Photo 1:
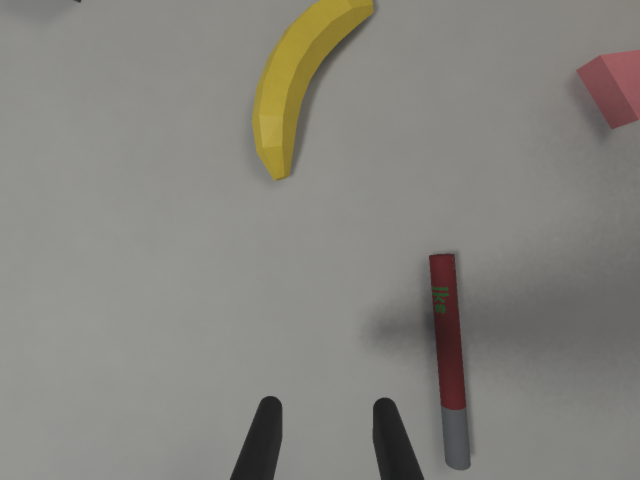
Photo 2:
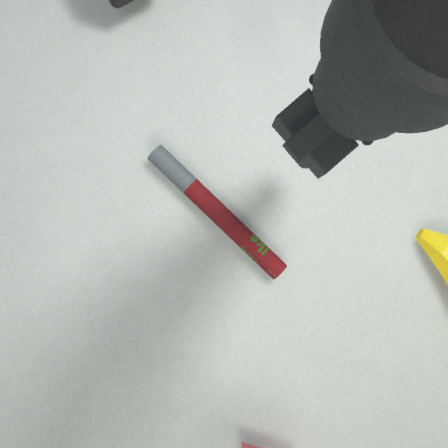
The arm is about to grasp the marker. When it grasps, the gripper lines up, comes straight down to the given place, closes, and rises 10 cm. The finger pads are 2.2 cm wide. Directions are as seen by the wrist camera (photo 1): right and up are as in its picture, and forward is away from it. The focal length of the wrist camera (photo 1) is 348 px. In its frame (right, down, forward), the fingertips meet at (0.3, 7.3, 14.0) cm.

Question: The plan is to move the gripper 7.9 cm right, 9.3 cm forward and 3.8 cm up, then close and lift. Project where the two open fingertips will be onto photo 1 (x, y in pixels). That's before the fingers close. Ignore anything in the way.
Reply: (415, 291) and (469, 292)

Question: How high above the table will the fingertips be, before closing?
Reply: 0.6 cm

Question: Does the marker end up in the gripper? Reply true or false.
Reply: true
